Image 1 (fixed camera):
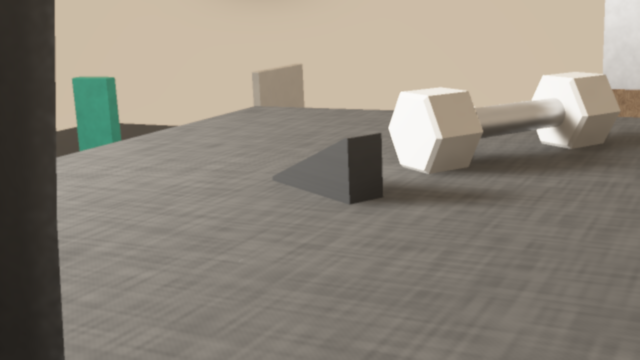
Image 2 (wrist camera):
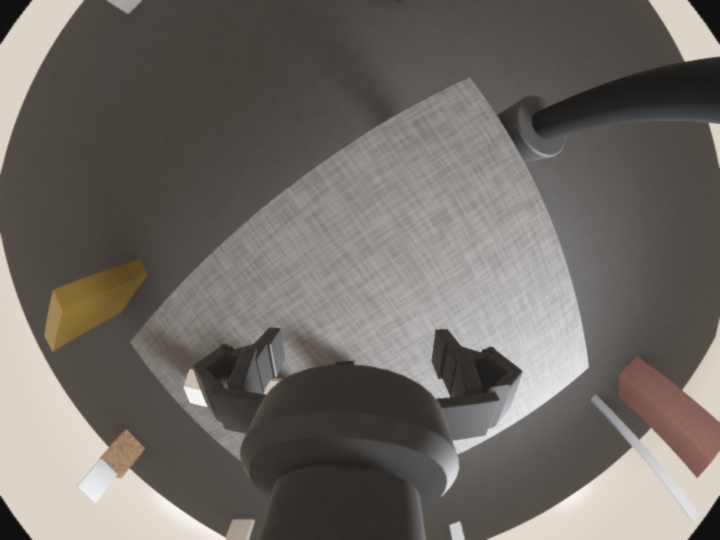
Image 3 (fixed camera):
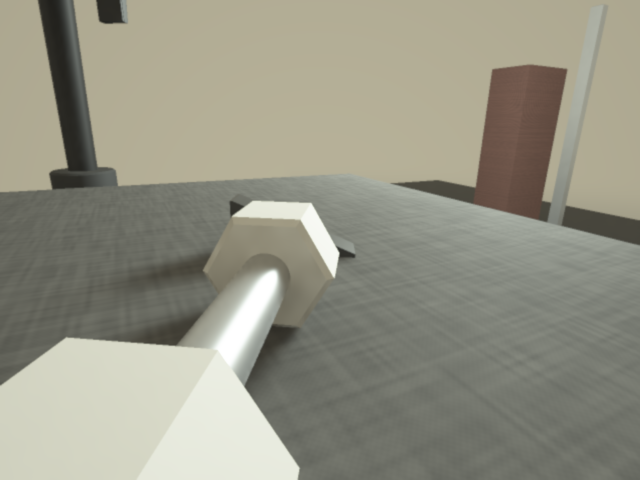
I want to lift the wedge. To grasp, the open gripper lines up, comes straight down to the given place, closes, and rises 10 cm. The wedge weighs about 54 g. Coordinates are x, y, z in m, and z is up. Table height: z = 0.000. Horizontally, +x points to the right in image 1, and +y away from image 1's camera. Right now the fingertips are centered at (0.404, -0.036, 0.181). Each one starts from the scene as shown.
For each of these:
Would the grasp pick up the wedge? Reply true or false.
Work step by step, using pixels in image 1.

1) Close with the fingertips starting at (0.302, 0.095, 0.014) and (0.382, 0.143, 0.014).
Open fingertips: (269, 182) and (386, 162)
Their height above the table: 0.014 m
Way in: clear.
The fingers overlap it by 0.019 m from their tips.
Width at the pads: 0.027 m
Once gripped, the pads press on it head-on.
Weight: about 54 g
Center of mass: (335, 170), 0.001 m horizontally from the middle of where it's gripped
The pads can hold that.
Answer: true

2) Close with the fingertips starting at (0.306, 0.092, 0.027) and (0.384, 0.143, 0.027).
Open fingertips: (273, 163) and (390, 143)
Their height above the table: 0.027 m
Way in: clear.
The fingers overlap it by 0.008 m from their tips.
Width at the pads: 0.026 m
Once gripped, the pads press on it head-on.
Weight: about 54 g
Center of mass: (335, 170), 0.005 m horizontally from the middle of where it's gripped
The pads can hold that.
Answer: true

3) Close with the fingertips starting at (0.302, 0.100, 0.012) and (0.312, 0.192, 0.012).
Open fingertips: (269, 183) and (289, 155)
Their height above the table: 0.012 m
Way in: clear.
The fingers overlap it by 0.004 m from their tips.
They meet a corner or a slope.
That's too steep for friction to hold.
Answer: false

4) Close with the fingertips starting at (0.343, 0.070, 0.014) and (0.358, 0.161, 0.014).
Open fingertips: (332, 188) and (352, 158)
Their height above the table: 0.014 m
Way in: clear.
The fingers overlap it by 0.028 m from their tips.
Width at the pads: 0.058 m
Once gripped, the pads press on it head-on.
Weight: about 54 g
Center of mass: (335, 170), 0.011 m horizontally from the middle of where it's gripped
The pads can hold that.
Answer: true

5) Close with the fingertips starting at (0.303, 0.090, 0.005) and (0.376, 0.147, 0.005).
Open fingertips: (270, 198) and (378, 174)
Their height above the table: 0.005 m
Way in: clear.
The fingers overlap it by 0.029 m from their tips.
Width at the pads: 0.027 m
Once gripped, the pads press on it head-on.
Weight: about 54 g
Center of mass: (335, 170), 0.003 m horizontally from the middle of where it's gripped
The pads can hold that.
Answer: true

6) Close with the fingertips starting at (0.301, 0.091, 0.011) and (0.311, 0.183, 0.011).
Open fingertips: (267, 189) and (288, 159)
Their height above the table: 0.011 m
Way in: clear.
The fingers overlap it by 0.005 m from their tips.
They meet a corner or a slope.
That's too steep for friction to hold.
Answer: false

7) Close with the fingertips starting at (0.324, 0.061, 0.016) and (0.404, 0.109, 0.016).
Open fingertips: (301, 189) and (423, 167)
Their height above the table: 0.016 m
Way in: clear.
The fingers overlap it by 0.026 m from their tips.
Width at the pads: 0.026 m
Once gripped, the pads press on it head-on.
Weight: about 54 g
Center of mass: (335, 170), 0.032 m horizontally from the middle of where it's gripped
The pads can hold that.
Answer: true

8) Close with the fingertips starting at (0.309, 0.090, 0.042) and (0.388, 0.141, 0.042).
Open fingertips: (277, 140) and (394, 122)
Their height above the table: 0.042 m
Way in: clear.
Between the pads: nothing. They close 0.006 m short of it.
Answer: false
